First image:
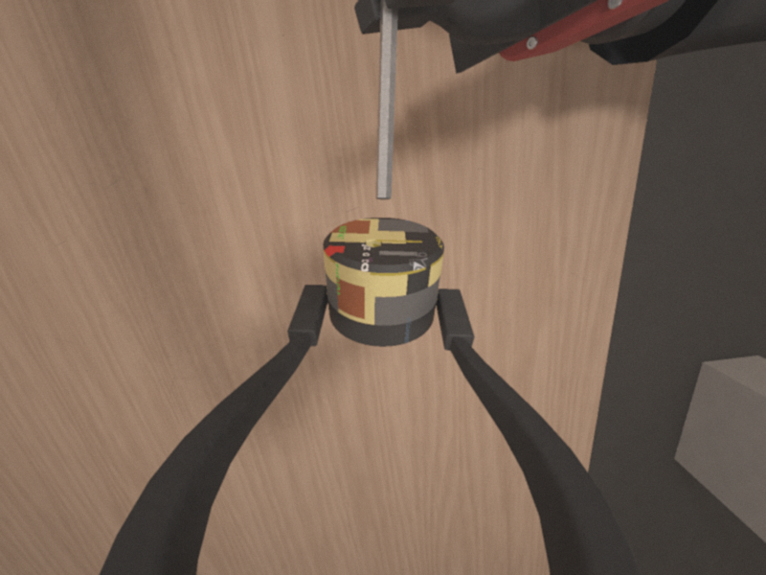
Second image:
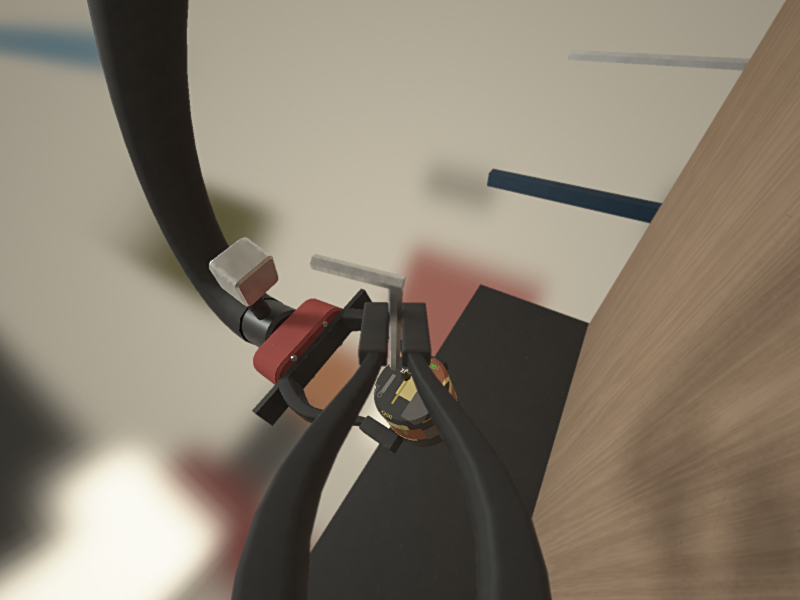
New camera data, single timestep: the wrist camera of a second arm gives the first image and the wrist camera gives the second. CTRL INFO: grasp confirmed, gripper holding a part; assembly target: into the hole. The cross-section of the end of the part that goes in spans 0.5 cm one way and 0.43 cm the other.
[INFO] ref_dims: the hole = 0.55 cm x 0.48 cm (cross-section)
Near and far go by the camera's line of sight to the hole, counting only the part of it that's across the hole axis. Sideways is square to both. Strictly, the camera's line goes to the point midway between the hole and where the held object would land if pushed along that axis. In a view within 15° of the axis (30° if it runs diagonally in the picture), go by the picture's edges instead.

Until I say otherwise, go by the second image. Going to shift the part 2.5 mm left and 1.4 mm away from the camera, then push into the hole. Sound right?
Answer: No. That move goes the wrong way. Swing the part's tail end 10° left and 21° away from the camera, pivoting on its leading end. Twist it 18° clockwise, as seen from its tail end. Move the part 2.5 mm right and 1.4 mm away from the camera. Then push it straight in.

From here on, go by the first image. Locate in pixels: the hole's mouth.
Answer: (373, 243)

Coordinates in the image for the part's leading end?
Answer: (383, 199)

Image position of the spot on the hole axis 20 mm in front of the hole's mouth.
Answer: (374, 182)

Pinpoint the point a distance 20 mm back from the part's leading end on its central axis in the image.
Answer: (385, 129)

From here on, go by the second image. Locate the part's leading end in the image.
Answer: (394, 366)

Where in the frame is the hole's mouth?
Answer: (406, 376)

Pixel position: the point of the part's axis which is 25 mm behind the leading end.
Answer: (394, 347)

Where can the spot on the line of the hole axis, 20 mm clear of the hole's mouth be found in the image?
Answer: (394, 356)

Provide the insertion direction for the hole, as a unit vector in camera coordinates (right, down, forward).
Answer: [0.31, 0.67, 0.68]

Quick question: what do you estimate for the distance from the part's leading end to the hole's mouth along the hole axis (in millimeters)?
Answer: 14.9

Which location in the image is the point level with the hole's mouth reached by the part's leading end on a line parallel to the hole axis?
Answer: (403, 380)

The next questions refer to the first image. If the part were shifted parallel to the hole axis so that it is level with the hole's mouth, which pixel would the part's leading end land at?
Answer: (382, 243)
